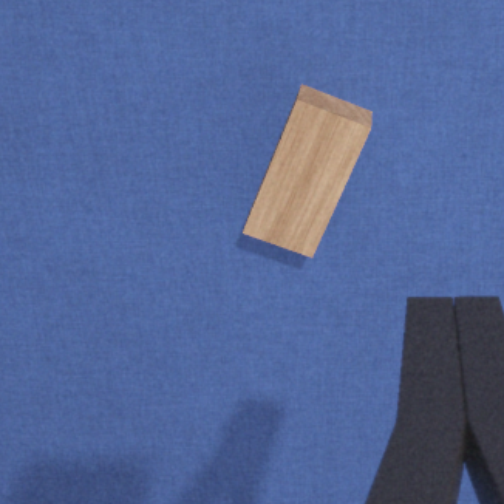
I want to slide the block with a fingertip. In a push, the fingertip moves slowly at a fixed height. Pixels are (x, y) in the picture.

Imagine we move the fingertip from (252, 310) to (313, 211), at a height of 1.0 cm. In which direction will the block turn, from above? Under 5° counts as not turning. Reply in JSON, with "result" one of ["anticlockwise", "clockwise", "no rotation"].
{"result": "anticlockwise"}
